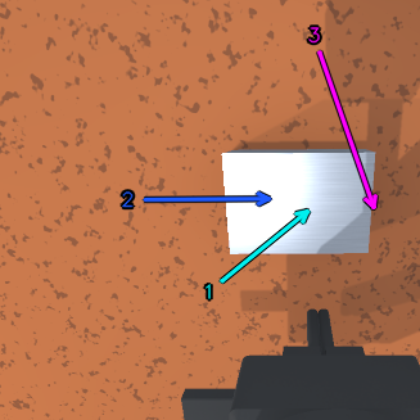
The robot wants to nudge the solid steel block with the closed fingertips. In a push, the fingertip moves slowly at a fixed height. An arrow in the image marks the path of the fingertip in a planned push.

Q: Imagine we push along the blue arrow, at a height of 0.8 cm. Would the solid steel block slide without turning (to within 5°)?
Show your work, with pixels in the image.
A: The push goes from (145, 199) to (268, 198).
In the image, it goes mostly right.
The center of mass is at (298, 200).
The push's line passes through the center of mass.
Pushing right, through the center of mass, slides it with almost no turn.
Answer: Yes
